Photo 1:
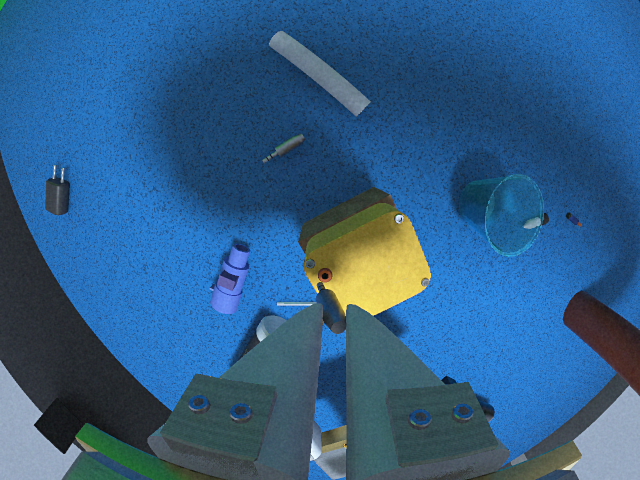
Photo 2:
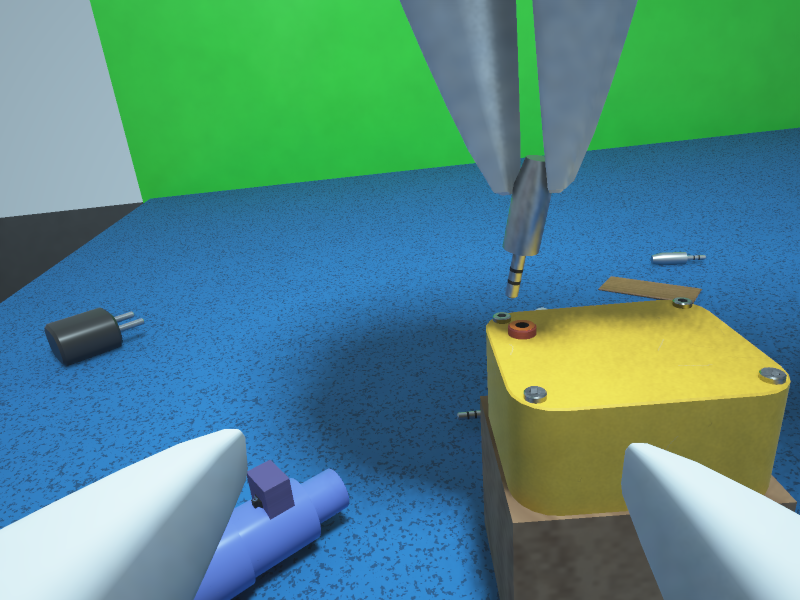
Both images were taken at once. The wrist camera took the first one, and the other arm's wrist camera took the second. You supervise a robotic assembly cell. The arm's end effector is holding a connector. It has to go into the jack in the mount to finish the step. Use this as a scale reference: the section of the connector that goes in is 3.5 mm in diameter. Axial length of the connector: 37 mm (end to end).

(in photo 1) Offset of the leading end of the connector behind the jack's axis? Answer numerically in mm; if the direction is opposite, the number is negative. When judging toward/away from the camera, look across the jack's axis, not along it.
+0.7
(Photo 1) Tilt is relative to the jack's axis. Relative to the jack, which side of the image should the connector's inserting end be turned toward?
Right
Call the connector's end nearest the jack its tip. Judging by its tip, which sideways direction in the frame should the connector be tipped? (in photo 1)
Right
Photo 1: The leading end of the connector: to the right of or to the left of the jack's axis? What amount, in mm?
2.8 mm left
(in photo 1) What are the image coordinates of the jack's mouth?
[325, 276]
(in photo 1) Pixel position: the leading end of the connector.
[319, 284]
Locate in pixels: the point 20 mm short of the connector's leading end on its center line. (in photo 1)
[328, 304]
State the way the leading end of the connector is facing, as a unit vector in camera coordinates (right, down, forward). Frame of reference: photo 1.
[-0.20, -0.30, 0.94]
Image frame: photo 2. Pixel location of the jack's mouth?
[522, 325]
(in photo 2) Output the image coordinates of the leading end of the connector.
[511, 296]
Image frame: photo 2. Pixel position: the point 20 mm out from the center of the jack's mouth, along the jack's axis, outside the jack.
[521, 256]
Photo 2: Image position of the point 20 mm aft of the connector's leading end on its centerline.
[525, 226]
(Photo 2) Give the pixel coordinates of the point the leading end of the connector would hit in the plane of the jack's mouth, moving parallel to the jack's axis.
[511, 324]
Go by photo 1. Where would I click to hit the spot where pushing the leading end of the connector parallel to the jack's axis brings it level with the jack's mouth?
[319, 277]
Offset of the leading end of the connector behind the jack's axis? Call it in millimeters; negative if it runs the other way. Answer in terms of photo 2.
+0.1
